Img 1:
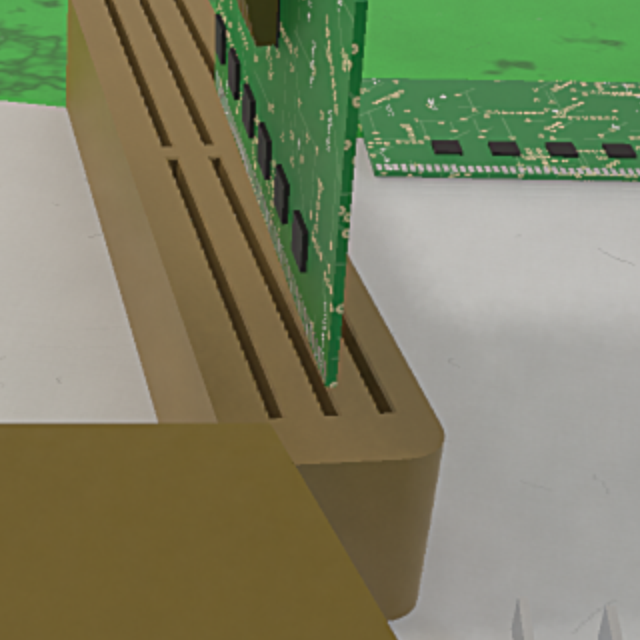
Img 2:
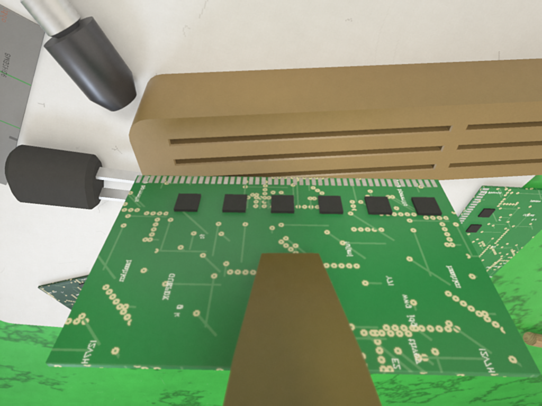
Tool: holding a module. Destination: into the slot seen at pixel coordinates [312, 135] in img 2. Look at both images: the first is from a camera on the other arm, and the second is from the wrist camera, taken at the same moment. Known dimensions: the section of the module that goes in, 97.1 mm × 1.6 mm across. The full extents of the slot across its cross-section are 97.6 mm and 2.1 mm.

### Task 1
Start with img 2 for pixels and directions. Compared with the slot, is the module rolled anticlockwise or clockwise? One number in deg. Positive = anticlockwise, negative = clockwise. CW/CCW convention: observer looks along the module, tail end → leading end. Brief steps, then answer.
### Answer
Across its leading end, its midline runs from x=145, y=176 to x=429, y=180
Matched to the slot, that would run from x=146, y=178 to x=429, y=179
So it's rolled about 1° clockwise
Final answer: -1
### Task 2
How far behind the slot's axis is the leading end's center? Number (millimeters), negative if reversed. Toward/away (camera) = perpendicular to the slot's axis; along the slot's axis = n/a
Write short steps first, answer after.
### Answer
Img 2: leading end at x=286, y=178, slot at x=312, y=135
Img 1: leading end at x=267, y=216, slot at x=217, y=269
Let g be the gap along the axis, d the offset away from img 2's camera, and s the offset to the right in img 2
s ≈ -11.2 mm
In img 2 it looks 11.1 mm out along the axis: 0.6 g + 0.8 d + 0.06 s = 11.1
In img 1 it looks 9.5 mm out along the axis: 0.89 g + 0.19 d + 0.42 s = 9.5
Solving: g = 15.3 mm, d = 3.3 mm
Final answer: +3.3
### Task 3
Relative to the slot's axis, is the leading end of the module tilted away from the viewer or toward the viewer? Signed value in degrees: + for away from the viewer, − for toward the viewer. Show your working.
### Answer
If it were straight, the module would be seen about 43° from end-on
It's seen about 39° from end-on
Its tail end leans 43 - 39 = 4° toward the viewer, so its leading end points away from the viewer
Final answer: +4
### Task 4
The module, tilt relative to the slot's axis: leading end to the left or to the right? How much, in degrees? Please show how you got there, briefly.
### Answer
Leading end at x=286, y=178
30 mm back along its center line: x=288, y=250
If it were straight, that would be at x=297, y=254
The difference has a component of 8.2 px to the left
At about 3.78 px/mm, that's 8.2 / 3.78 = 2.2 mm
Its tail end leans asin(2.2 / 30) = 4° that way, so its leading end points to the right
Final answer: 4 deg right
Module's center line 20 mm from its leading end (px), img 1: x=272, y=110
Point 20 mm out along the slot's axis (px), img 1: x=225, y=167
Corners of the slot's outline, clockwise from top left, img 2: x=175, y=139, x=445, y=126, x=443, y=131, x=176, y=144
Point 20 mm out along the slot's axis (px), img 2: x=322, y=173
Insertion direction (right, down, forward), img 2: [-0.07, -0.72, 0.69]
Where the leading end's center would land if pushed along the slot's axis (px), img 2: x=282, y=149
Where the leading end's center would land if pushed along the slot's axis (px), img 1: x=260, y=296
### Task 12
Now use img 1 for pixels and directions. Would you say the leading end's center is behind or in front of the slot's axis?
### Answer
In front
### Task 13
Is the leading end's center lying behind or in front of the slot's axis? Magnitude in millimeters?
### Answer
8.8 mm in front
